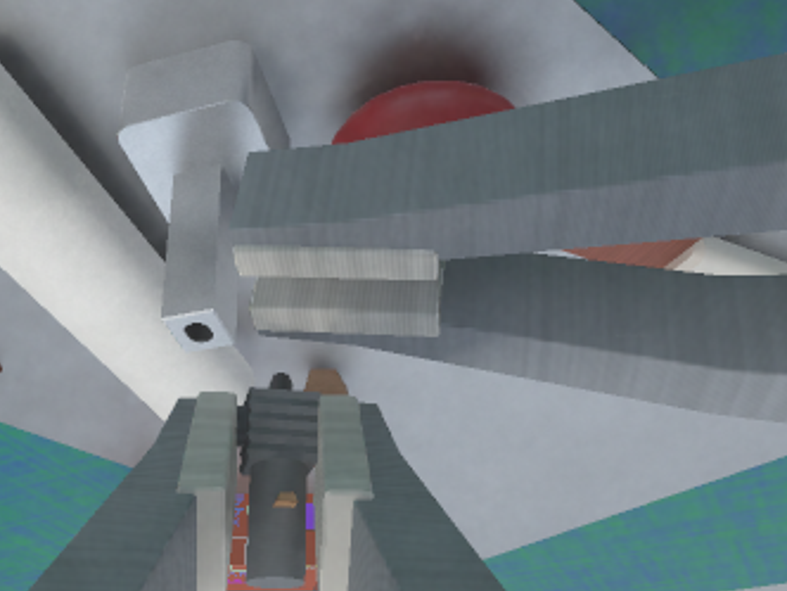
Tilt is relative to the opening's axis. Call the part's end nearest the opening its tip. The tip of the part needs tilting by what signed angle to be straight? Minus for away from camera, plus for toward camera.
-12°
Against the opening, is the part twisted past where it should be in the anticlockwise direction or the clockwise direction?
clockwise
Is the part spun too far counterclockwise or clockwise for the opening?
Clockwise
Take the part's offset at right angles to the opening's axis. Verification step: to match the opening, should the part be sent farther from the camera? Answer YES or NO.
YES
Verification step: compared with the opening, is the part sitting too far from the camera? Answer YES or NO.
NO
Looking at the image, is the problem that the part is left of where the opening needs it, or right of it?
It's right of it.
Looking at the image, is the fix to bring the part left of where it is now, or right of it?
The fix is to bring it left.
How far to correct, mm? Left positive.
16.1 mm
